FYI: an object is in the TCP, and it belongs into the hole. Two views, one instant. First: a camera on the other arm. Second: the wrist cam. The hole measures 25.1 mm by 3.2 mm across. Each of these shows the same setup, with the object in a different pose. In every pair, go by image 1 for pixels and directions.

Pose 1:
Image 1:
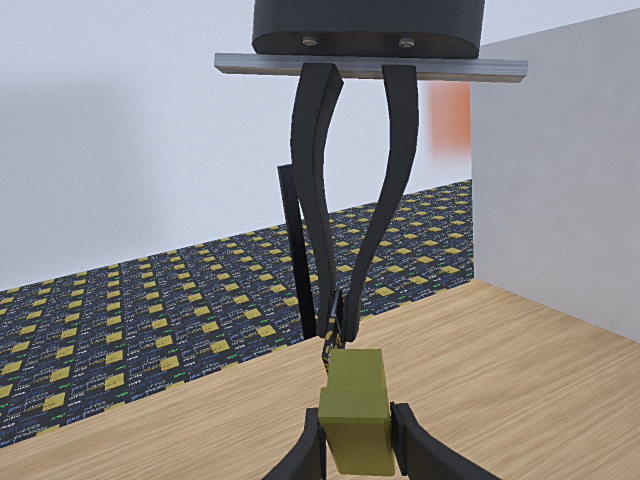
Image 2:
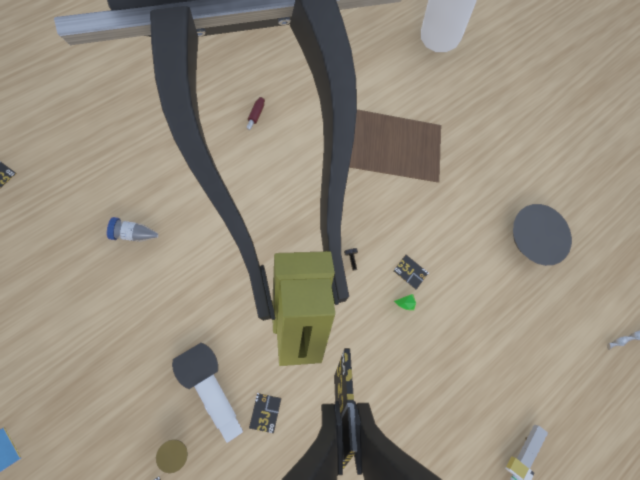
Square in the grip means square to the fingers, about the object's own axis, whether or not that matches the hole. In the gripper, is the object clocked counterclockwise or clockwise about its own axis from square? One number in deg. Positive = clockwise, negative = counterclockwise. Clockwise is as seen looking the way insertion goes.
8

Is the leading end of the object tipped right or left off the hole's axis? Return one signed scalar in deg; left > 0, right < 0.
6

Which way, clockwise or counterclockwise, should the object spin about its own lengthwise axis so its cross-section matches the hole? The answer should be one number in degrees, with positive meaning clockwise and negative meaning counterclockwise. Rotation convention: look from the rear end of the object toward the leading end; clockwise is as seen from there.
-1

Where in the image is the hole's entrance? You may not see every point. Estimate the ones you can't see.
(362, 379)

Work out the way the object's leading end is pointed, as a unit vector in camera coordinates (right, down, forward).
[-0.20, 0.68, -0.70]

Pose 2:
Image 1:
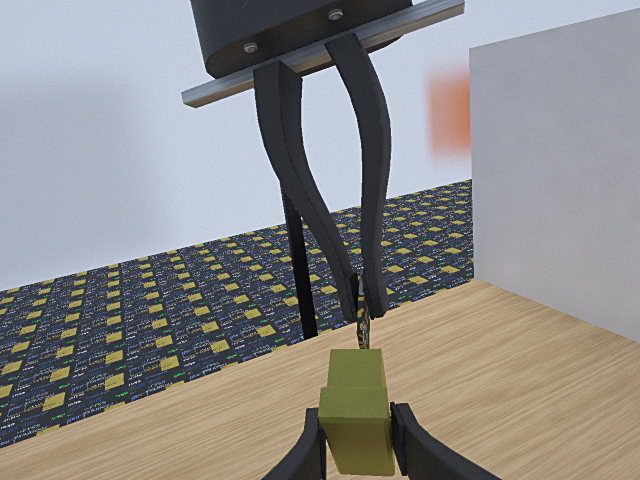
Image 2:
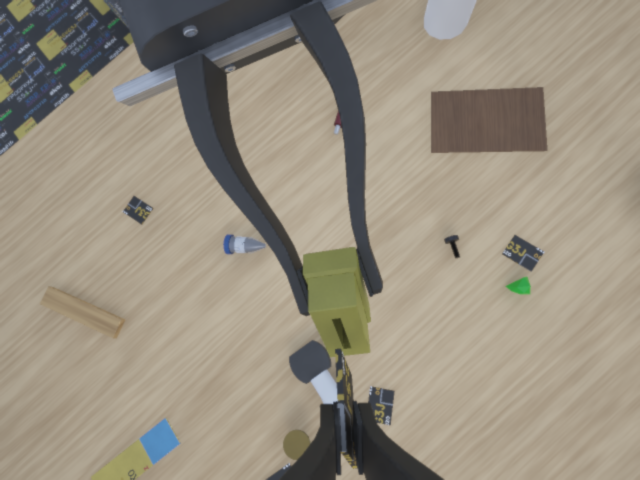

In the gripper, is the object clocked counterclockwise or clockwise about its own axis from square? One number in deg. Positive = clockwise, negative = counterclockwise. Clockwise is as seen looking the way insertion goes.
-11

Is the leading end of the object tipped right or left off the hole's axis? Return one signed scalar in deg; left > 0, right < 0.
0

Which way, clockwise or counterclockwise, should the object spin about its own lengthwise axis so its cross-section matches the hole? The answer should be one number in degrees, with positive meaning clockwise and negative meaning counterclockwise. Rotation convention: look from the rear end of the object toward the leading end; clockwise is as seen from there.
0

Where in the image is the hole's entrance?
(362, 379)

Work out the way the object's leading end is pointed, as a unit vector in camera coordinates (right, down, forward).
[-0.10, 0.67, -0.73]
